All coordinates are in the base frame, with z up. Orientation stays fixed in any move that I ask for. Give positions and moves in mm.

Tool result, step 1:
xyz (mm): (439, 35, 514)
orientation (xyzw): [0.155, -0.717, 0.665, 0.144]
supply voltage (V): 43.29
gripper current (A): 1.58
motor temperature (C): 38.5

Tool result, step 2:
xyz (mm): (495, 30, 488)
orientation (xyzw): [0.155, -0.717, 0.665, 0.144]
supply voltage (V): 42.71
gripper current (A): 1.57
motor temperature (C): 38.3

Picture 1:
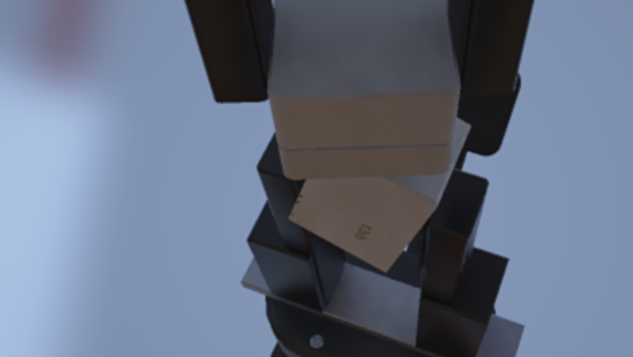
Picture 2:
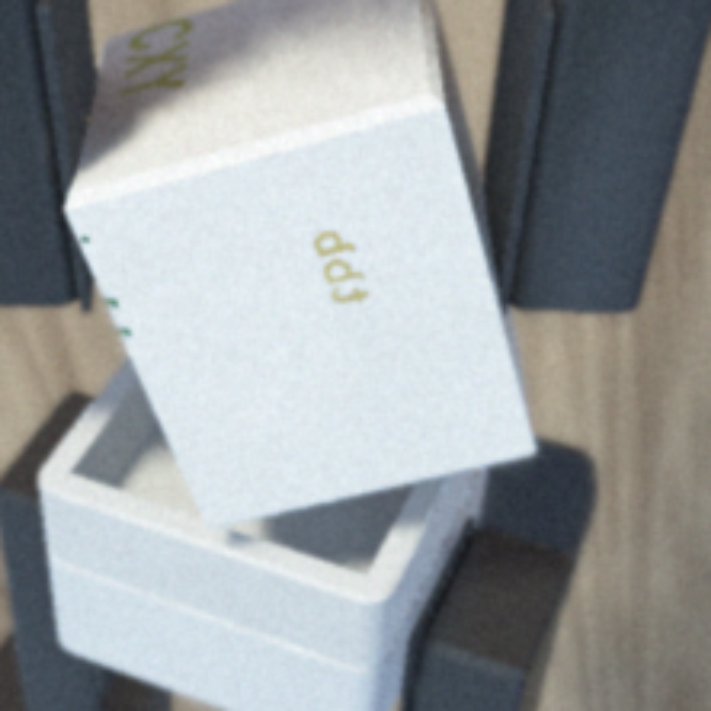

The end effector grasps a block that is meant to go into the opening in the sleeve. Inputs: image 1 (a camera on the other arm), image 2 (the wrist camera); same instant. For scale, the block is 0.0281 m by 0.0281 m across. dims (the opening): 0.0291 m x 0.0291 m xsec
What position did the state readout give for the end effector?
(495, 30, 488)

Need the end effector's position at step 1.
(439, 35, 514)

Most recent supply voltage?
42.71 V
